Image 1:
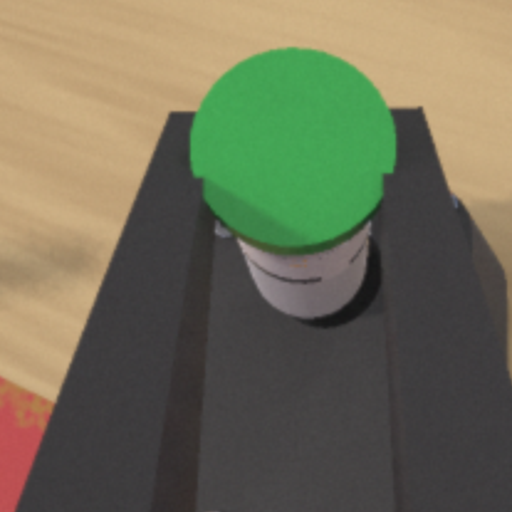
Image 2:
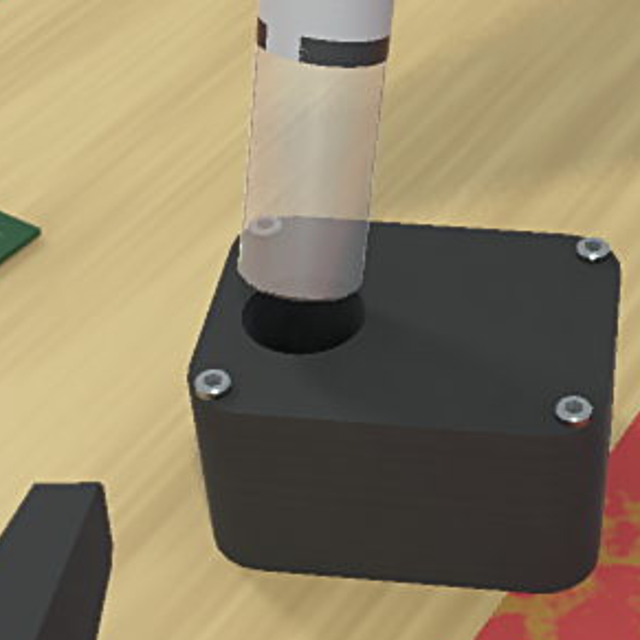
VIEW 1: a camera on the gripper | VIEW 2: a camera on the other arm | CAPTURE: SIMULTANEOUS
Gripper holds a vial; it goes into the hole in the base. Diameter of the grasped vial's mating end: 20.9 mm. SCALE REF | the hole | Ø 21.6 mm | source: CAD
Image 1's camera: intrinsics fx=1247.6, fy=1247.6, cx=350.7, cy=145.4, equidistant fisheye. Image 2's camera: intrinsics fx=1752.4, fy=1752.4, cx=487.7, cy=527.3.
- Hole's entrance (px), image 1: x=328, y=273
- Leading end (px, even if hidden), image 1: x=308, y=261
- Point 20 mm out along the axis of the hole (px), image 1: x=293, y=241
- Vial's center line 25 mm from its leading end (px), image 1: x=304, y=234
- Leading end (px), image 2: x=300, y=279
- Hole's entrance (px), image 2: x=303, y=314
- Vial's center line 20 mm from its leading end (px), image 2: x=311, y=165
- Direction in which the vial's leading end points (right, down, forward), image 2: [-0.14, 0.86, 0.49]
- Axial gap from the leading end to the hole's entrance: 8.5 mm
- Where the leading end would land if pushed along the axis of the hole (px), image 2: x=304, y=318
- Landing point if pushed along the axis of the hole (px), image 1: x=322, y=274

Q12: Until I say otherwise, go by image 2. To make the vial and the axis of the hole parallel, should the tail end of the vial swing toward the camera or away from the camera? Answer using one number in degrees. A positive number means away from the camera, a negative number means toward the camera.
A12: -15

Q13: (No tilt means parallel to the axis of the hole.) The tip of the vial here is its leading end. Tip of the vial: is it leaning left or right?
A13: Left.

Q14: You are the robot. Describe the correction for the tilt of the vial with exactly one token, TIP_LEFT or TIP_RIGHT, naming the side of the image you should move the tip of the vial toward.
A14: TIP_RIGHT

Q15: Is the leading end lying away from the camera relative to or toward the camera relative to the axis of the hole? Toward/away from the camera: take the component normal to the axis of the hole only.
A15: Toward

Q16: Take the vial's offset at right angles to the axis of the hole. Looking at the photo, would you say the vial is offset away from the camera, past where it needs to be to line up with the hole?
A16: No

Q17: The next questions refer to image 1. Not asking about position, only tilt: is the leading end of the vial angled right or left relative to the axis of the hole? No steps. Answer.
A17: Left
